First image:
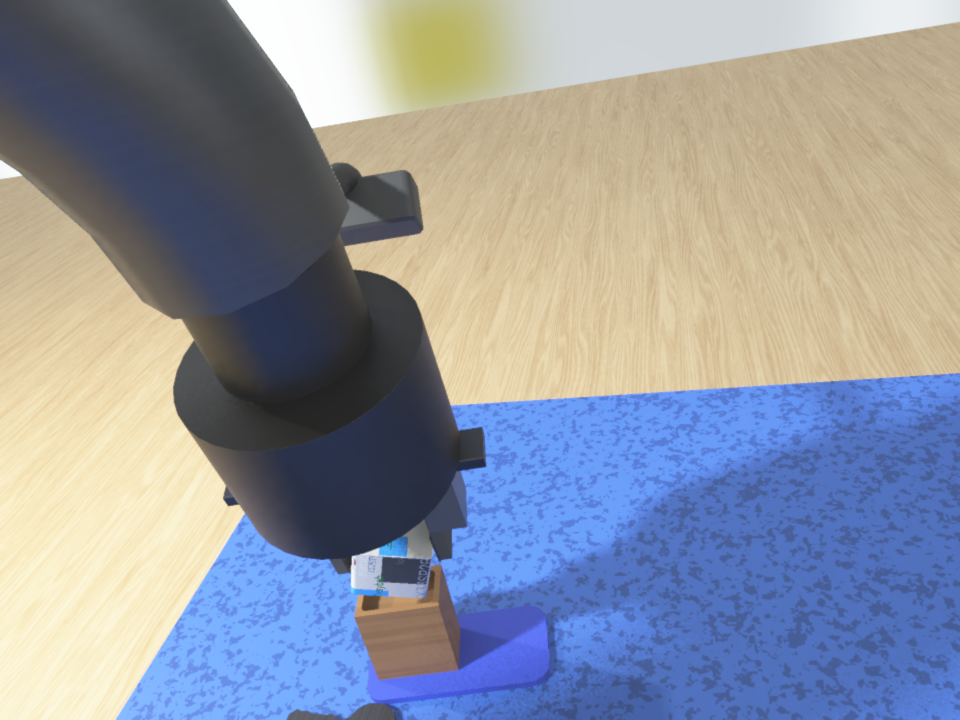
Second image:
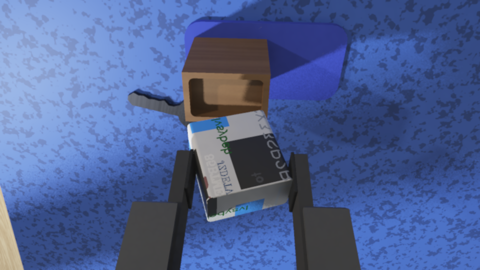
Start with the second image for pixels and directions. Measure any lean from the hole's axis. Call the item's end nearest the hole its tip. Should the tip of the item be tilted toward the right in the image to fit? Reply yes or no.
yes
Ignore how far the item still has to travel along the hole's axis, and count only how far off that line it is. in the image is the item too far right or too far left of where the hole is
too far right
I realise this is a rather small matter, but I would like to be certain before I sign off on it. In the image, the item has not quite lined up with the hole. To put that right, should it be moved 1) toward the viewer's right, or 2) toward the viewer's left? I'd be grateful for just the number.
2
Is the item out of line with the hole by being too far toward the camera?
No
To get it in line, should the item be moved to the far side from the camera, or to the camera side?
To the camera side, 6.5 mm.
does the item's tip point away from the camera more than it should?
no
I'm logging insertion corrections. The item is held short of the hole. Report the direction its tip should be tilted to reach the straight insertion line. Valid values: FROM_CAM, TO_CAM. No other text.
FROM_CAM
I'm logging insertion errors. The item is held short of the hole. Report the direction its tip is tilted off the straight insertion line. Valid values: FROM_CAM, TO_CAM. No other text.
TO_CAM
